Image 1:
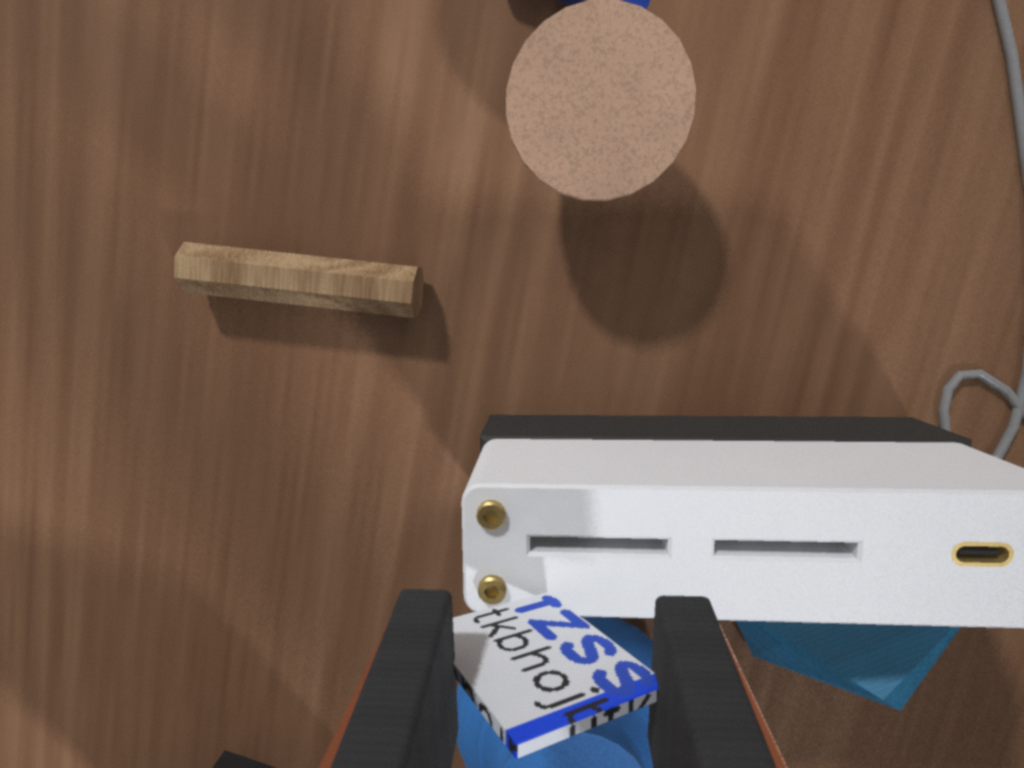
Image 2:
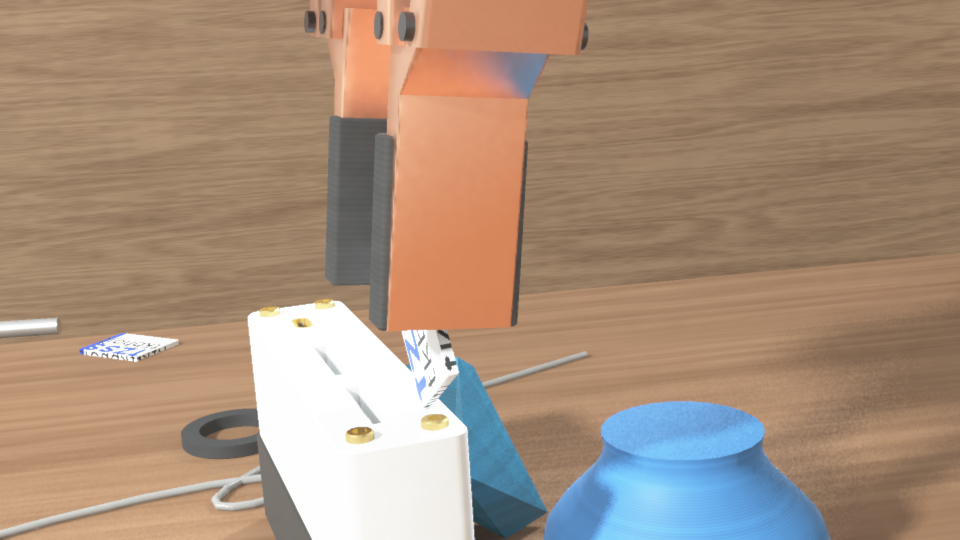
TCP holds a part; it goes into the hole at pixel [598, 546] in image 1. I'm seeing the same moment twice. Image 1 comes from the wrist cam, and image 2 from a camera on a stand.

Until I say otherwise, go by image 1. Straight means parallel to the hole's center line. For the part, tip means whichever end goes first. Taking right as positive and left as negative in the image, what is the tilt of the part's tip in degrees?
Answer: -31.9°
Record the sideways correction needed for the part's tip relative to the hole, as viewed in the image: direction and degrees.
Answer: Right, 31.9°
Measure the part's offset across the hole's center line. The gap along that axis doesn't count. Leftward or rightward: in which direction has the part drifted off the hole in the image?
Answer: Leftward
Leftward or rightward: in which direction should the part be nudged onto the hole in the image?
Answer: Rightward
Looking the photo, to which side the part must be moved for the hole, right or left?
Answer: Right
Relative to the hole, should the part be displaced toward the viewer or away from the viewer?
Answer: Toward the viewer
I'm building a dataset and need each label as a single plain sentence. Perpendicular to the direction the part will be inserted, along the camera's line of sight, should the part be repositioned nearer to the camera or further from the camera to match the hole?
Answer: It should be repositioned nearer to the camera.
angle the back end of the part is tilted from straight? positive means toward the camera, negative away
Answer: +3.4°
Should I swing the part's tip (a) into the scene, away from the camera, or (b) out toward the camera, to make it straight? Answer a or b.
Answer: b
